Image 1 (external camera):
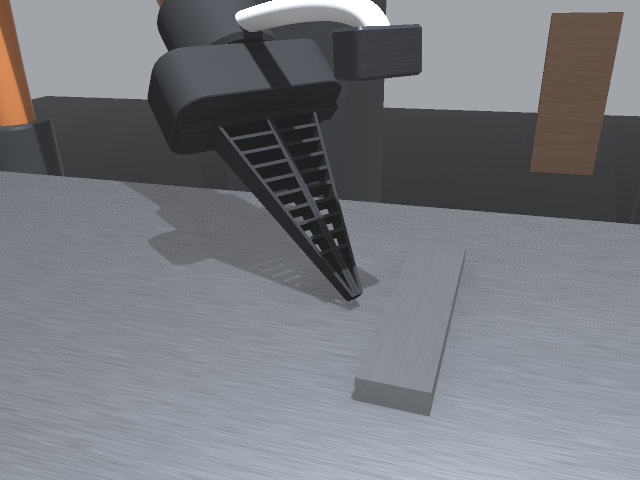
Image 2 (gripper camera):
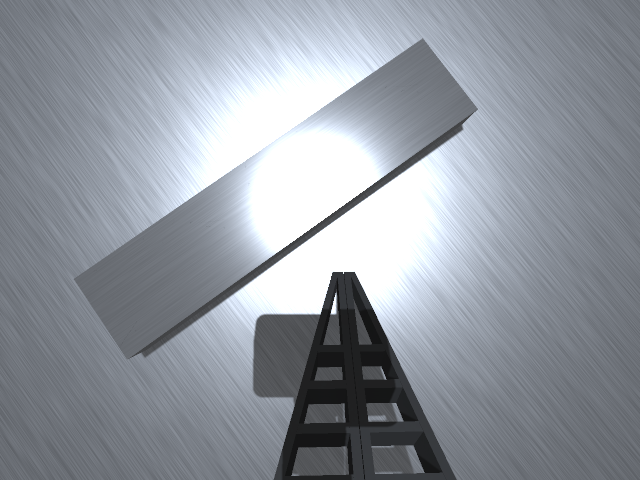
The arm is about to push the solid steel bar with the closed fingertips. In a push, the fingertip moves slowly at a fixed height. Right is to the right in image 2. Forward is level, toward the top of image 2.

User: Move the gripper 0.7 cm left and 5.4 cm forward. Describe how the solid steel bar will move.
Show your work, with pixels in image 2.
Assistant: The push goes from [343, 277] to [322, 133].
In image 2, it goes mostly up.
The center of mass is at [283, 195].
The push's line passes right of the center of mass.
Pushing up, right of the center of mass, turns it counterclockwise.
Answer: It slides, and turns counterclockwise by about 20° (seen from above).

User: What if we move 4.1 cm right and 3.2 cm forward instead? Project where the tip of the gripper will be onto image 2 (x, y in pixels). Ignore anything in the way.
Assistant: [451, 192]
